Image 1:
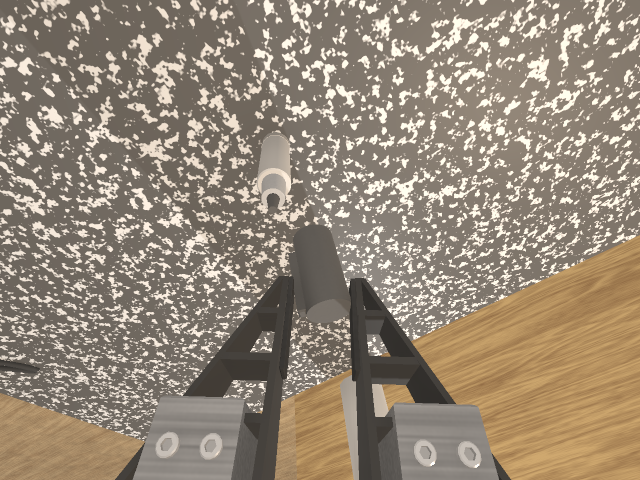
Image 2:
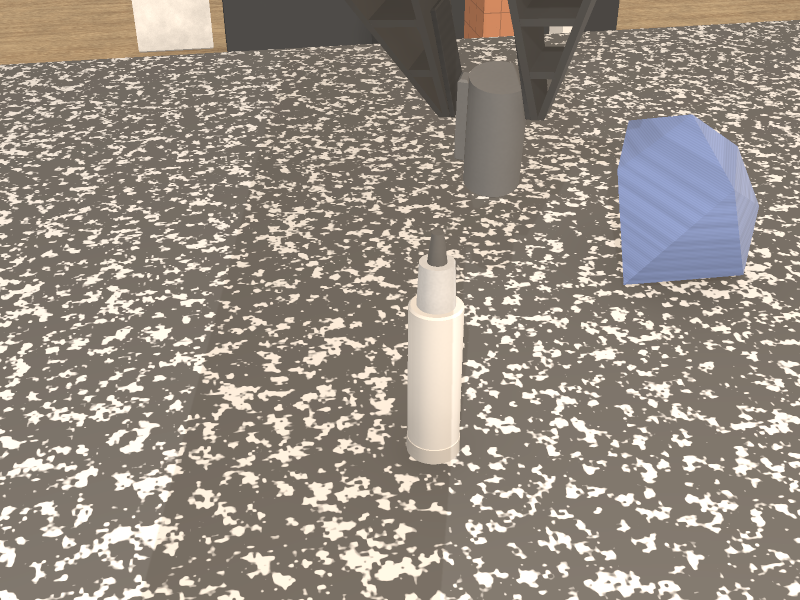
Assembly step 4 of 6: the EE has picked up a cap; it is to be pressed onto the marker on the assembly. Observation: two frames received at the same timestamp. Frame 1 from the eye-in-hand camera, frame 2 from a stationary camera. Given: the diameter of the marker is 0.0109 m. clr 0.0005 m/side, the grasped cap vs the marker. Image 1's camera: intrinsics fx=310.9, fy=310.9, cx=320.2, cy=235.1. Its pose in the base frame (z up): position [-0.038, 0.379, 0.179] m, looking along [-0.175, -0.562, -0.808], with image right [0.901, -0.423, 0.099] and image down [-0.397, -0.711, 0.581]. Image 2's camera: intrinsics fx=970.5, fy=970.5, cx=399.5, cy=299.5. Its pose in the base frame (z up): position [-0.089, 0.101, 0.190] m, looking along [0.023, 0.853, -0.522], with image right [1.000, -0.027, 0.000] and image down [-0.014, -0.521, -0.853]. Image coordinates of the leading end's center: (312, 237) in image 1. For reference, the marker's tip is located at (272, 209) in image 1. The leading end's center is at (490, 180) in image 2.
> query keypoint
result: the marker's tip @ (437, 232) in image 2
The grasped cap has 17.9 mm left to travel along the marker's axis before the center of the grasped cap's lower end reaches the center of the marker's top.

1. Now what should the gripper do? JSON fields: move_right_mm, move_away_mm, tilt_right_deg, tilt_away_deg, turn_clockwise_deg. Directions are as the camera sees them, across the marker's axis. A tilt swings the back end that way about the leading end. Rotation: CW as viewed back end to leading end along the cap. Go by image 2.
{"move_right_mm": -12.9, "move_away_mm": 6.1, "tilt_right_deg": -1, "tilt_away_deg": 13, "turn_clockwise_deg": 0}
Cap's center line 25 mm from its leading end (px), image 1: (327, 299)
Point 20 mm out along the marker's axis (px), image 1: (271, 240)
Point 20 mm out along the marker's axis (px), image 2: (439, 161)
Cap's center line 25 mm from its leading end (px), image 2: (498, 92)
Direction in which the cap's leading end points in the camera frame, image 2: [0.00, 0.71, 0.71]
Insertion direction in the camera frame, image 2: [0.00, 0.85, 0.52]
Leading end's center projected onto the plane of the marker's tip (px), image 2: (487, 245)
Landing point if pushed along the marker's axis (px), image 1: (308, 211)
